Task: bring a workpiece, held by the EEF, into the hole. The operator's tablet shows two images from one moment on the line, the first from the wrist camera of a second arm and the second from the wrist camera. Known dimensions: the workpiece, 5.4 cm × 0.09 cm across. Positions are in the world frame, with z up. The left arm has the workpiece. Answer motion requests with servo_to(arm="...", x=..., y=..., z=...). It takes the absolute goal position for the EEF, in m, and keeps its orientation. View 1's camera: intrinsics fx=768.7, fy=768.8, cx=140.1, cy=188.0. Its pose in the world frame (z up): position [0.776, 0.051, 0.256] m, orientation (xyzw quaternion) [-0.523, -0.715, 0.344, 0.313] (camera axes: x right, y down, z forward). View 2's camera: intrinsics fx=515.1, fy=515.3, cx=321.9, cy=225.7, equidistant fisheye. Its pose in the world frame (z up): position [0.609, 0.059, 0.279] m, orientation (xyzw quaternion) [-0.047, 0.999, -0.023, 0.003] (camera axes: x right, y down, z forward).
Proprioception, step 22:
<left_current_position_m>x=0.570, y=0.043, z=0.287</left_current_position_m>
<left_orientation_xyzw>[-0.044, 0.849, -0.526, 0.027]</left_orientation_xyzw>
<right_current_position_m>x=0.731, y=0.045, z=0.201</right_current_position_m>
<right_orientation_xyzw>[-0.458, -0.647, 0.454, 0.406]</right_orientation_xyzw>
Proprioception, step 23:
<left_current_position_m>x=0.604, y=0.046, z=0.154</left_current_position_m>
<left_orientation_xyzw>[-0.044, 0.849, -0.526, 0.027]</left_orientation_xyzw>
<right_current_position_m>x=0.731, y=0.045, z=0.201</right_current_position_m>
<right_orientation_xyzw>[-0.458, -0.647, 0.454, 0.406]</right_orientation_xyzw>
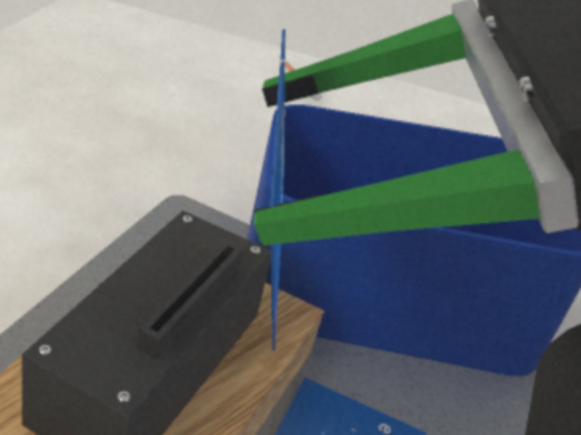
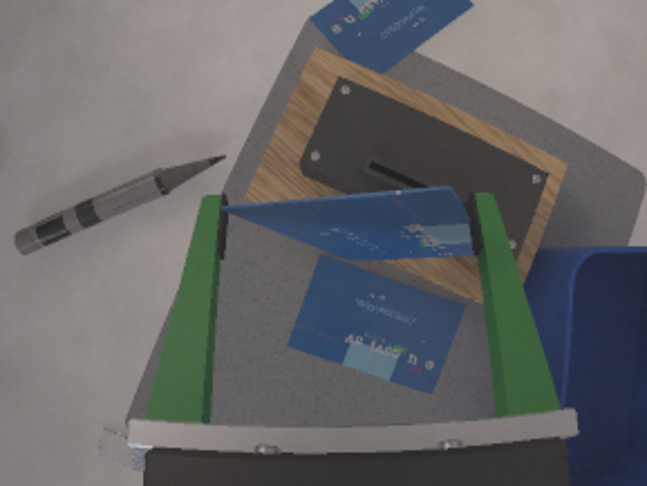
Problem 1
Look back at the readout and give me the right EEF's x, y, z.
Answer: x=0.731, y=0.045, z=0.201
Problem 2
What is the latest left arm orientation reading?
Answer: [-0.044, 0.849, -0.526, 0.027]
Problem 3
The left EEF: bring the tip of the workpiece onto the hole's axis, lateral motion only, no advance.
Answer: servo_to(arm="left", x=0.597, y=0.019, z=0.154)
